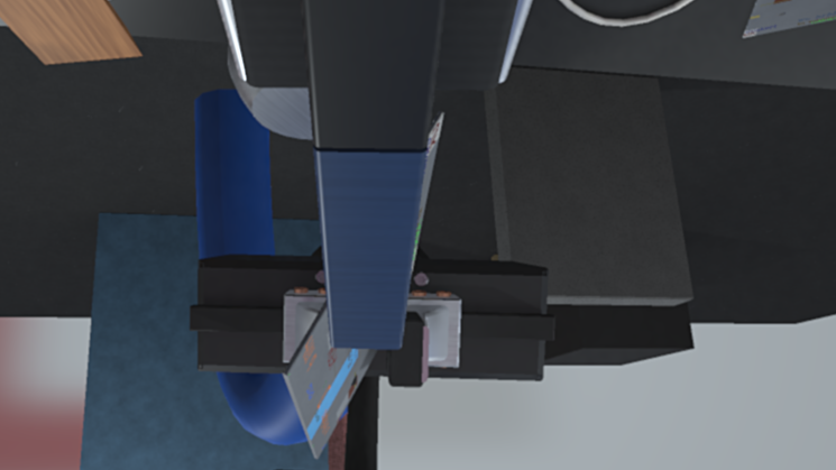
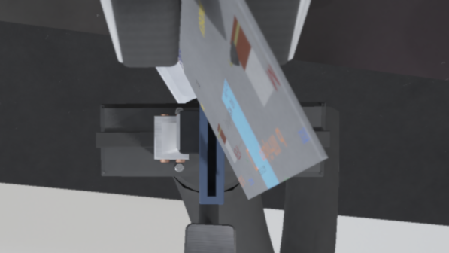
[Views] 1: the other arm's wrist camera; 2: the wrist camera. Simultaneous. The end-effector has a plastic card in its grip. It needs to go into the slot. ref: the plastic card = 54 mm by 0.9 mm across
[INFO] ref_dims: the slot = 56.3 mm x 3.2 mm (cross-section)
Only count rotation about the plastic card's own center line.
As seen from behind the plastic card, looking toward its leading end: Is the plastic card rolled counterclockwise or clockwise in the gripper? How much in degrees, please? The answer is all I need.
27° counterclockwise
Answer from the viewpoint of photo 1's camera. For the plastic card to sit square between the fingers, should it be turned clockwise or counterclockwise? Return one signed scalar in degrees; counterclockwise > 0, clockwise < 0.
27
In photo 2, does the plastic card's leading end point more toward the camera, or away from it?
away
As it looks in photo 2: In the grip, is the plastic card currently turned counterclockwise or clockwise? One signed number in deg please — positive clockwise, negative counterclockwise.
-27
